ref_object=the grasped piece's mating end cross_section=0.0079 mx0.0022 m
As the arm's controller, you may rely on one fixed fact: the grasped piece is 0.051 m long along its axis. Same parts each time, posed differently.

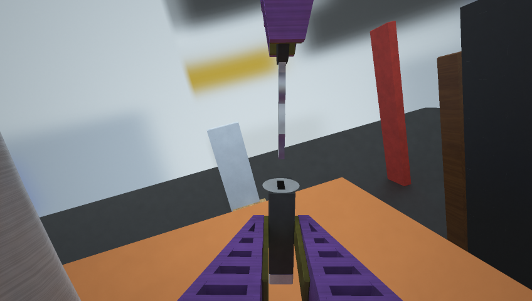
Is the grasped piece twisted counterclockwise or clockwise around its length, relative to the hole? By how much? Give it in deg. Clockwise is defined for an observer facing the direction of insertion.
0 degrees

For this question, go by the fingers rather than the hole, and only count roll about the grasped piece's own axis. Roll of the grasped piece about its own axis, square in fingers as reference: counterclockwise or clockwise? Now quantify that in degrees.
0 degrees

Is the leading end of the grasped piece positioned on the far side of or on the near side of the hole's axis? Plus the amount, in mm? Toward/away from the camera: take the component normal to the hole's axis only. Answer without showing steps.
0 mm

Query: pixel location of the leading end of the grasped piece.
(281, 158)

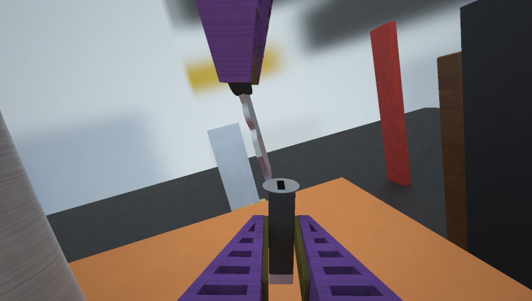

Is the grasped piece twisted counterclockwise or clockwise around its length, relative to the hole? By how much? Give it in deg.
Clockwise, 10 degrees

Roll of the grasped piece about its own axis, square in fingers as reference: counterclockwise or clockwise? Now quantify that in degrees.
Clockwise, 7 degrees

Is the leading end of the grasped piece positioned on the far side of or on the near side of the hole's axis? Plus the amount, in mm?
Far side, 1 mm

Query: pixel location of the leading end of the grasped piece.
(268, 178)

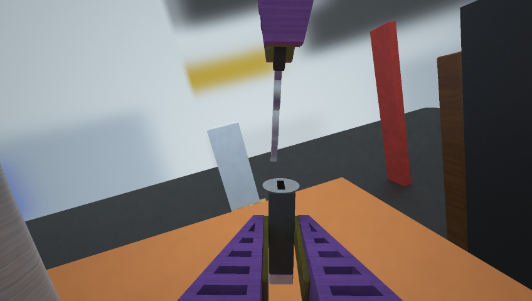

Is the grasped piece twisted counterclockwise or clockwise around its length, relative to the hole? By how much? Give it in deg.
0 degrees

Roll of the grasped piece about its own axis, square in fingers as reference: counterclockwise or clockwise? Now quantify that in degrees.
0 degrees

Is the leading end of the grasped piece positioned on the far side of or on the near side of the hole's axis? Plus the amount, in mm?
Far side, 3 mm

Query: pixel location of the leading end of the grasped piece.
(273, 159)

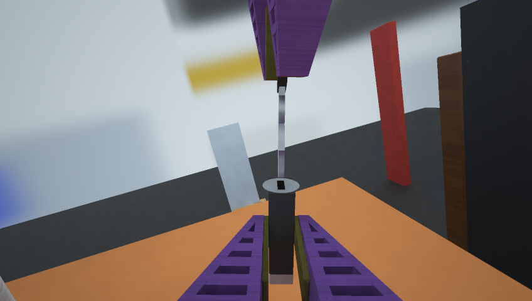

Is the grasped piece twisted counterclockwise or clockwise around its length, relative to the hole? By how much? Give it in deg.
Clockwise, 1 degree

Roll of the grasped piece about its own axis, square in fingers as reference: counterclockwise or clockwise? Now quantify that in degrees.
Clockwise, 12 degrees

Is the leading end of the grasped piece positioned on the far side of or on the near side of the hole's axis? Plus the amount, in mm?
Near side, 2 mm

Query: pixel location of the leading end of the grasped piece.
(281, 177)

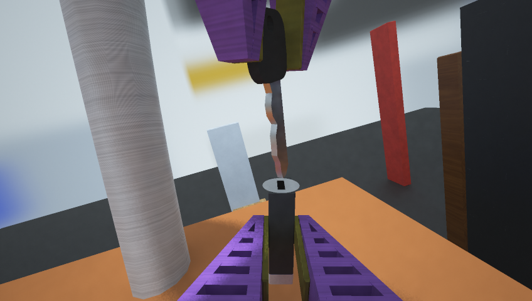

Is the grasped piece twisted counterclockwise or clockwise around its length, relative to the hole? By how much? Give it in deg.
Clockwise, 28 degrees

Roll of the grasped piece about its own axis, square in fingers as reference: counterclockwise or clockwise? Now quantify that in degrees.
Counterclockwise, 5 degrees

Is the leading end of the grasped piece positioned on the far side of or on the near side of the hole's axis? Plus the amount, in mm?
Near side, 4 mm

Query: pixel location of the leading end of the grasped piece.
(281, 176)

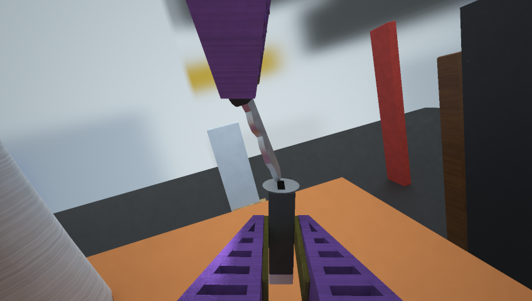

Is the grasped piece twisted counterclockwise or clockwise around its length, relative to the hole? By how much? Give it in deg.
Clockwise, 13 degrees

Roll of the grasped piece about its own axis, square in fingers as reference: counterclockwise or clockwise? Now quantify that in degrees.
Clockwise, 11 degrees

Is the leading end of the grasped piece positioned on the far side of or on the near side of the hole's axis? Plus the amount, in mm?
Far side, 4 mm

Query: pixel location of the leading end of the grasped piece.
(278, 179)

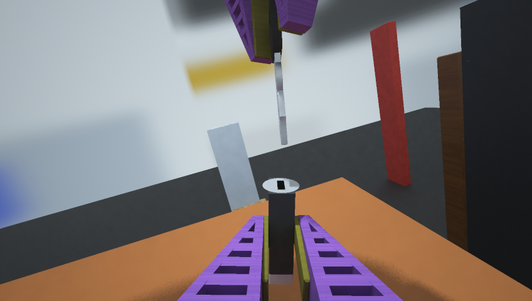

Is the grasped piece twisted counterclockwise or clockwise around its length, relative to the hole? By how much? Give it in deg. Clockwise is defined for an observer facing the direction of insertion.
Counterclockwise, 1 degree

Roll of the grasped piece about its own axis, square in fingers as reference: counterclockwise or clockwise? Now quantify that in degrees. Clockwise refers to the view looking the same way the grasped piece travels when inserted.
Clockwise, 28 degrees

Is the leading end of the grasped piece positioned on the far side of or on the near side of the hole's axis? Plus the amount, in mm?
Far side, 1 mm

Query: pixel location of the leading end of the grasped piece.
(284, 144)

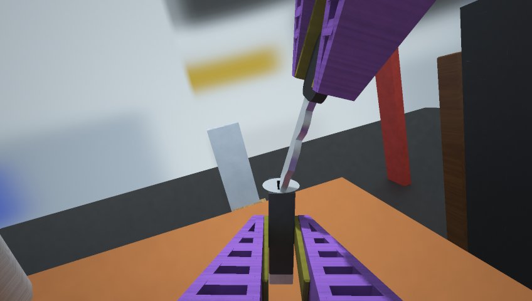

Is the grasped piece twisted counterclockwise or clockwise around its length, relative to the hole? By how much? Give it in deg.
Counterclockwise, 3 degrees

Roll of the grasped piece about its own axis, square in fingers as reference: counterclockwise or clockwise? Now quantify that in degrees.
Clockwise, 4 degrees

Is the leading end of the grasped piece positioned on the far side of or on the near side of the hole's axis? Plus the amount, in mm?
Near side, 5 mm

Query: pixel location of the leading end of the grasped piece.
(282, 188)
